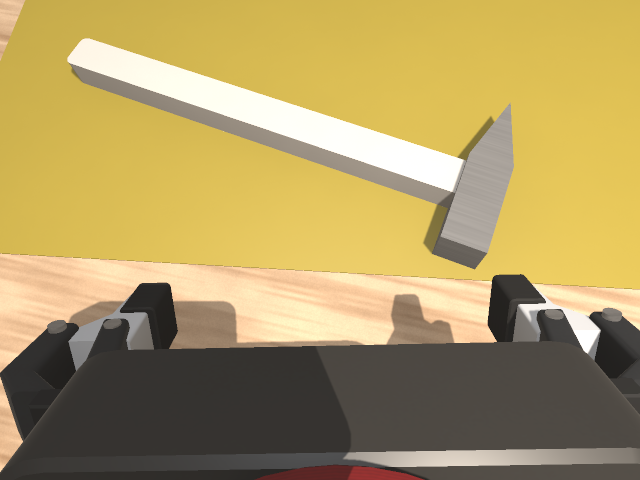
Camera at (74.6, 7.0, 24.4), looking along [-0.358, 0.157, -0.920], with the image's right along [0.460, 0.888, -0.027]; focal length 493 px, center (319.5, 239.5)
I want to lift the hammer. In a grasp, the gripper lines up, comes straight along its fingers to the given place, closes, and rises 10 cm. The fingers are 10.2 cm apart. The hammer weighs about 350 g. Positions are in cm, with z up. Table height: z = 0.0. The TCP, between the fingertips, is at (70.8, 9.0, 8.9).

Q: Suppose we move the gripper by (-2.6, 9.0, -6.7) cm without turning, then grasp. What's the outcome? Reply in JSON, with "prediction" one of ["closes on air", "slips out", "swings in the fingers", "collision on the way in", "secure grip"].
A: {"prediction": "swings in the fingers"}

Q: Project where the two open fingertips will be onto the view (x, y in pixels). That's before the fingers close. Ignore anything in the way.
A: (365, 216) and (571, 211)

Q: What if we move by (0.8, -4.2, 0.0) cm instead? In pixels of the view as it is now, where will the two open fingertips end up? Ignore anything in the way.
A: (55, 392) and (388, 385)

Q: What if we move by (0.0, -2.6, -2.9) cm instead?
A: (132, 360) and (408, 354)

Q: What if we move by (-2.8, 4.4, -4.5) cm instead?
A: (273, 235) and (504, 230)

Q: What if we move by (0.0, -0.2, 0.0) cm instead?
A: (167, 311) and (483, 304)

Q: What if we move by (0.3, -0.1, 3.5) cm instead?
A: (133, 285) and (532, 275)

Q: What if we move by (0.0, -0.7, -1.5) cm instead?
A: (169, 327) and (461, 321)
